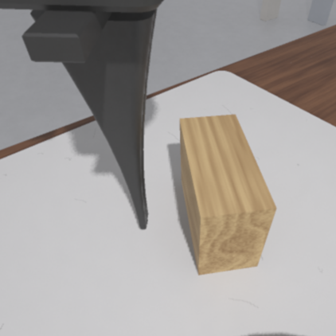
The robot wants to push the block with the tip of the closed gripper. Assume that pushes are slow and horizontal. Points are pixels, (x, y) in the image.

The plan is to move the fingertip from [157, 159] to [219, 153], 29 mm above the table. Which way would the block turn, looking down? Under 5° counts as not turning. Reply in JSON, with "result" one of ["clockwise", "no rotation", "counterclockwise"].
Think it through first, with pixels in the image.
In the image, it goes mostly right.
The center of mass is at [217, 191].
The push's line passes above the center of mass.
Pushing right, above the center of mass, turns it clockwise.
Answer: {"result": "clockwise"}
